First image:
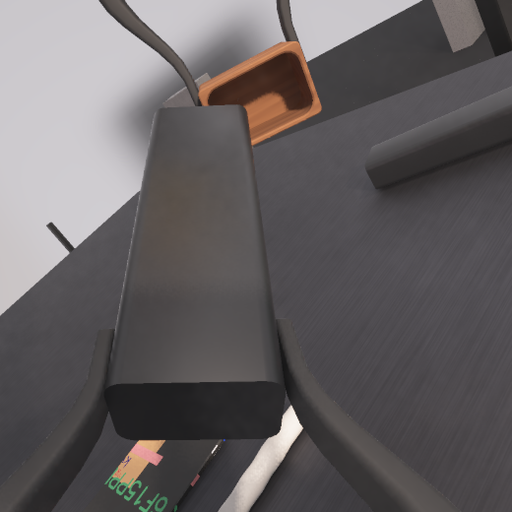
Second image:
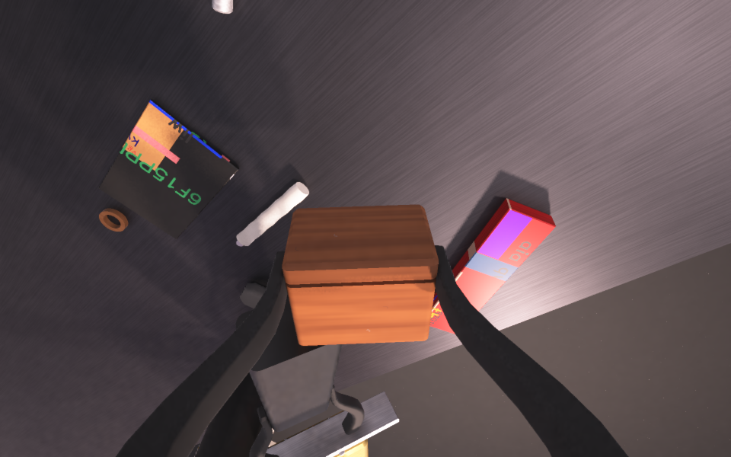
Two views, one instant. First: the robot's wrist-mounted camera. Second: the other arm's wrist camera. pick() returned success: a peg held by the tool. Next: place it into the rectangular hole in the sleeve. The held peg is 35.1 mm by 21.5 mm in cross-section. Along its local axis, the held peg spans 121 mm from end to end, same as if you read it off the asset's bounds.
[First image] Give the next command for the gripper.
Tilt the peg's back end 17° toward the top of the picture, pivoting on its tip. Turn it 23° anticlockwise, as seen from its back end. Shift the peg 22.7 mm to the right and 10.6 mm toward the top of the picture. Then push it straight in.
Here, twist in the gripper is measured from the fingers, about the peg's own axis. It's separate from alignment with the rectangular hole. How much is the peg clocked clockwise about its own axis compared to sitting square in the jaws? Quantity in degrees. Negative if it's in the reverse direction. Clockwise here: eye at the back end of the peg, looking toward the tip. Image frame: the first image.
-1
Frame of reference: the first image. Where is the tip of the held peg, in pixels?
[201, 133]
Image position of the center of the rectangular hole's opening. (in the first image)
[260, 102]
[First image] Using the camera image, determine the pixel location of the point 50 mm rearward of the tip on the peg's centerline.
[199, 209]
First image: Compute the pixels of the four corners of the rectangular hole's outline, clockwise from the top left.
[203, 95], [295, 46], [317, 109], [228, 152]
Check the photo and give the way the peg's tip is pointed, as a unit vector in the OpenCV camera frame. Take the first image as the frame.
[0.01, -0.70, 0.71]
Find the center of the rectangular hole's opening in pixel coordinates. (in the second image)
[362, 309]
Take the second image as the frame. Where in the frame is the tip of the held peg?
[291, 326]
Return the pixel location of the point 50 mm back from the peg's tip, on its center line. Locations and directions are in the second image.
[294, 368]
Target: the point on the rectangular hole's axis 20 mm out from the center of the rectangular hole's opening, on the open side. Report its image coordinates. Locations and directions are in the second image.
[363, 344]
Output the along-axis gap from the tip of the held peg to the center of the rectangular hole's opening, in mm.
7.0 mm
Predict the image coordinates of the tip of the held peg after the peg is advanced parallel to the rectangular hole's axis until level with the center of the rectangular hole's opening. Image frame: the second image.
[288, 313]
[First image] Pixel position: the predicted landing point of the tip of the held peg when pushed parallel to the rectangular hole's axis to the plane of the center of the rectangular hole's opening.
[201, 130]
